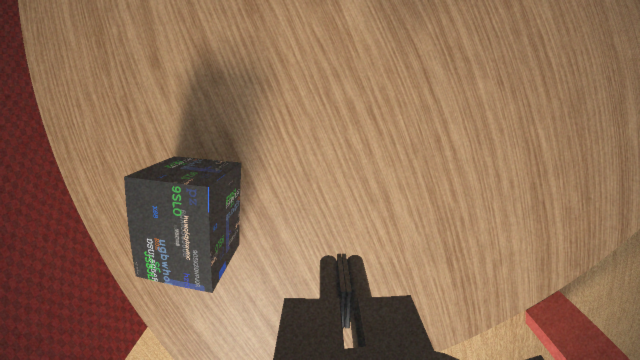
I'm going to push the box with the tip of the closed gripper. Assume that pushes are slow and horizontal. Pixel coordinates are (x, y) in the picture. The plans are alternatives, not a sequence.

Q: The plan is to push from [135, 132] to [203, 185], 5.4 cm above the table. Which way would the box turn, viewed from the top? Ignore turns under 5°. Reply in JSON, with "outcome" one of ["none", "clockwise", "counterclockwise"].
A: {"outcome": "clockwise"}

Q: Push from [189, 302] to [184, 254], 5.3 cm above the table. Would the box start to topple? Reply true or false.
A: false
